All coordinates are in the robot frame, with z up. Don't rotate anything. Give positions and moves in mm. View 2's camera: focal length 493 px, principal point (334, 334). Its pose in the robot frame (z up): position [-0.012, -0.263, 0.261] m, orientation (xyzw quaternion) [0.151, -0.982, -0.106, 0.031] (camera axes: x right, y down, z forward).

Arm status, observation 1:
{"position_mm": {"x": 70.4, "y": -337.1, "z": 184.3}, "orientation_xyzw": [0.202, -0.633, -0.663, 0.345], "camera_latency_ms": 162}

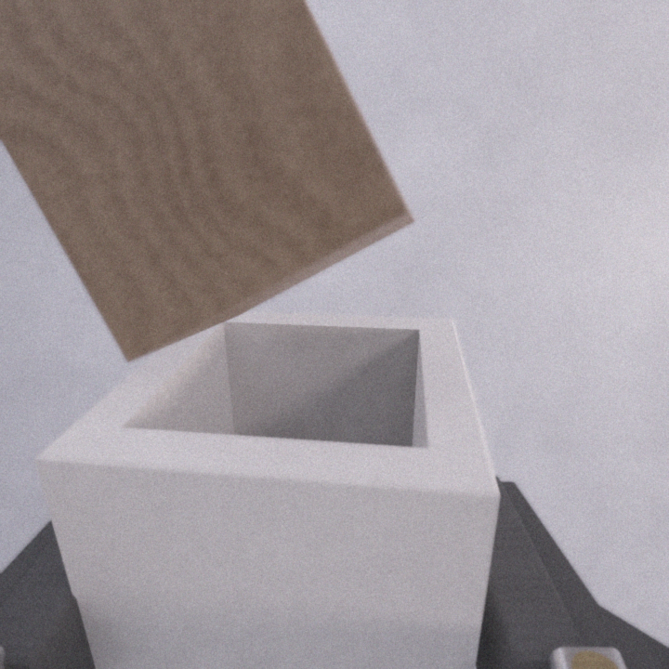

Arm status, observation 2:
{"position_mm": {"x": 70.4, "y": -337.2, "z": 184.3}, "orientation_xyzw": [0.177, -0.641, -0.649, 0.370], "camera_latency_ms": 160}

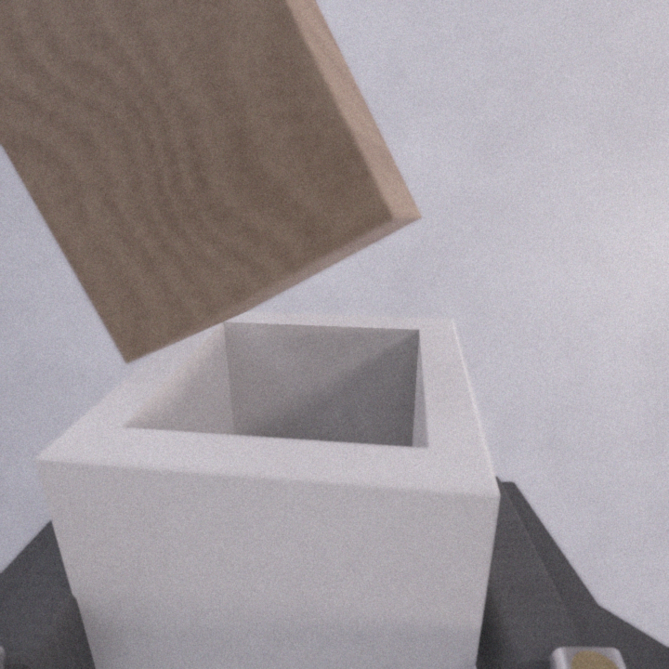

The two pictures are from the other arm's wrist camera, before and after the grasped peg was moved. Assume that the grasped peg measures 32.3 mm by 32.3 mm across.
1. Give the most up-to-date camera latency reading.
160 ms
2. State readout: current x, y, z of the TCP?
{"x": 70.4, "y": -337.2, "z": 184.3}
